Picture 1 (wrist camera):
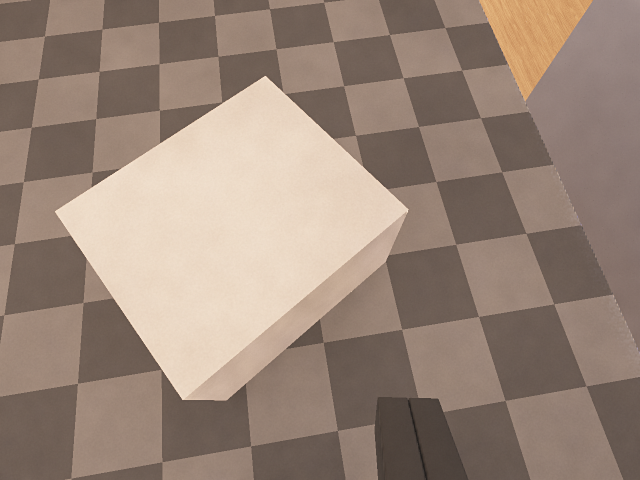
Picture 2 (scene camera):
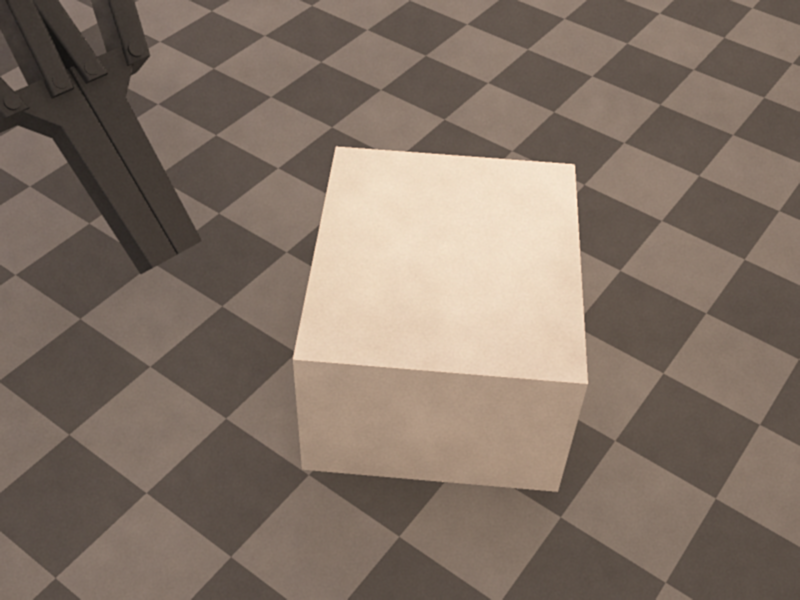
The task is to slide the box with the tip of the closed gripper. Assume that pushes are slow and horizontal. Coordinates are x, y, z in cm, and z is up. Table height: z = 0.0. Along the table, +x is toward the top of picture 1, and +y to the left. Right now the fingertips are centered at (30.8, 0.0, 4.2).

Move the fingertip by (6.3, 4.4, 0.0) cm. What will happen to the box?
It slides, and turns counterclockwise by about 10° (seen from above).

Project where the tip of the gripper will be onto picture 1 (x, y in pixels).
(269, 226)

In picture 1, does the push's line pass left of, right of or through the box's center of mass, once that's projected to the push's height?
Right of it

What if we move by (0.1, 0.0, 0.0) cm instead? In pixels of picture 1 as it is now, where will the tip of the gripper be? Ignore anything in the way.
(405, 410)

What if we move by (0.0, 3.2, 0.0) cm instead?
(300, 415)

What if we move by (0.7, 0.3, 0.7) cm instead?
(397, 390)

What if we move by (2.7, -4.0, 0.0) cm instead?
(522, 325)

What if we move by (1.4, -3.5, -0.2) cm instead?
(511, 366)

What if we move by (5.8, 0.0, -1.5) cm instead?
(386, 252)
